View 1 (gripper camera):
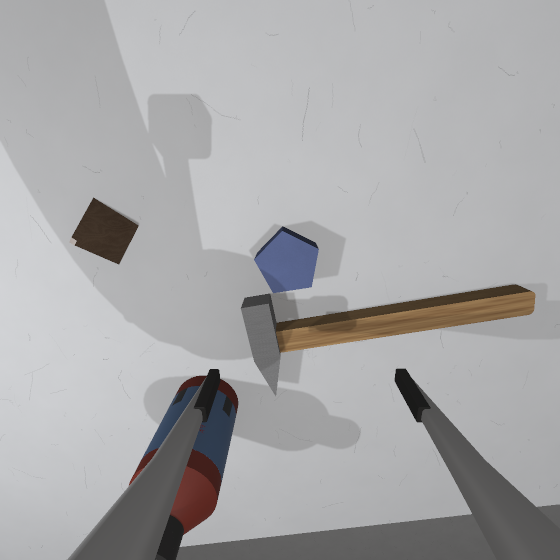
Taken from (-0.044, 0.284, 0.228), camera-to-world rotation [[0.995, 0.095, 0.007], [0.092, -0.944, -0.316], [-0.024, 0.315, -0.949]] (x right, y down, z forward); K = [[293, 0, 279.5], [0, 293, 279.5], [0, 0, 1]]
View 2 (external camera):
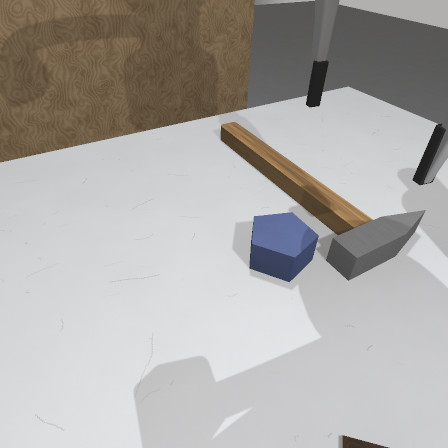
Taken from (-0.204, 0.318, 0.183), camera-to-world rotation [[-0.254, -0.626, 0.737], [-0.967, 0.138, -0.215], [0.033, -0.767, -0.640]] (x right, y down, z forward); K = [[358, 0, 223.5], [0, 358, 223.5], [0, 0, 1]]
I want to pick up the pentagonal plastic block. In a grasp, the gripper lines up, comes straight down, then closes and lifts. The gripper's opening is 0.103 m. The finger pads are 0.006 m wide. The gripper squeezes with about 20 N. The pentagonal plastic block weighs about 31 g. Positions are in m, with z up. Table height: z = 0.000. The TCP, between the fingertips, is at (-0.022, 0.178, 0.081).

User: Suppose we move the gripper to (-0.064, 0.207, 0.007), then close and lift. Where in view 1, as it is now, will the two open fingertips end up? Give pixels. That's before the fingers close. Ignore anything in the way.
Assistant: (188, 282) and (317, 280)

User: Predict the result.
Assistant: It slips out as the fingers close.

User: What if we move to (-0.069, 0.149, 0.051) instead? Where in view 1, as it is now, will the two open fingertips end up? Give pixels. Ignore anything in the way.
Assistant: (162, 376) and (305, 376)

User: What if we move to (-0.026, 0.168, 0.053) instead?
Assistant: (221, 360) and (370, 360)
